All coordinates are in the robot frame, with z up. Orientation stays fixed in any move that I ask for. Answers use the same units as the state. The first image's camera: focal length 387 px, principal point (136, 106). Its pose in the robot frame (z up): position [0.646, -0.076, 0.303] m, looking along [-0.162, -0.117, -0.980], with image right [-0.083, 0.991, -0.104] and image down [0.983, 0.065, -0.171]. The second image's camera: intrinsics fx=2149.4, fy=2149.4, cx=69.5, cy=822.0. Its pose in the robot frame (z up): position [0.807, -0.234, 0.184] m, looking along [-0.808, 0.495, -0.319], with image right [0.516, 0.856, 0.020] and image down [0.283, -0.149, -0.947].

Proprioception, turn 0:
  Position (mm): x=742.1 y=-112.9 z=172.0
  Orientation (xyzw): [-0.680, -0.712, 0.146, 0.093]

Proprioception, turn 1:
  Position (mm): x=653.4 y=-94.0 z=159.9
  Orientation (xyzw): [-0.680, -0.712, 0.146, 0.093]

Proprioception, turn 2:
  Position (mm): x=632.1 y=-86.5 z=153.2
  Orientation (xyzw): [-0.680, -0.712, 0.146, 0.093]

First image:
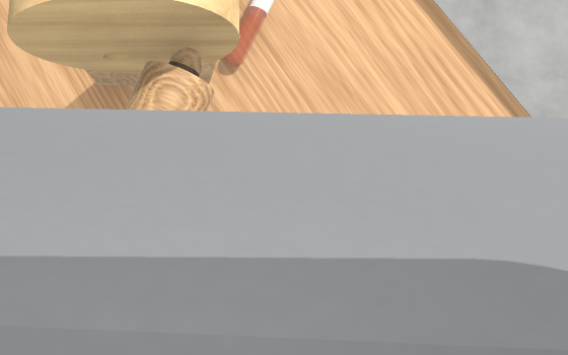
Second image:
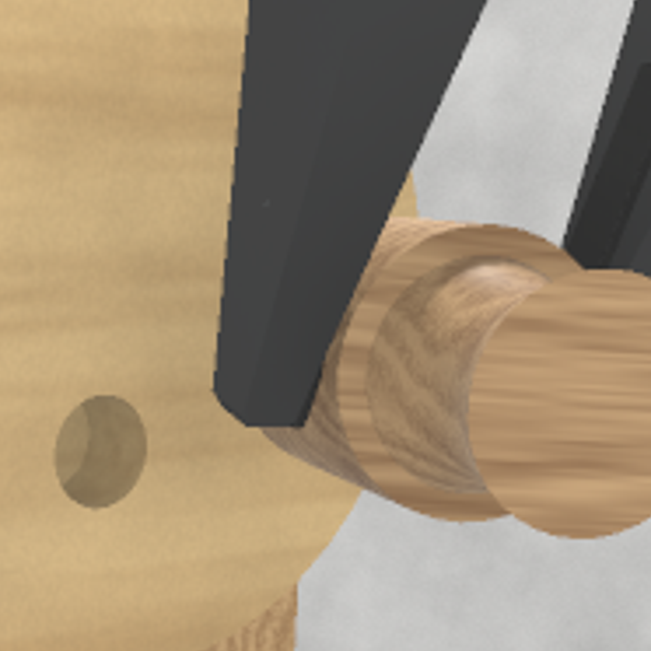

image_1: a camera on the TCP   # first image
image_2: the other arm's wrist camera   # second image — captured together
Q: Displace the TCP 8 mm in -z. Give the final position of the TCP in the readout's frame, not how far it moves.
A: x=632.1 y=-86.5 z=145.2

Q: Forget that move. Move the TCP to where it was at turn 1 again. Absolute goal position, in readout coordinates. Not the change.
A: x=653.4 y=-94.0 z=159.9
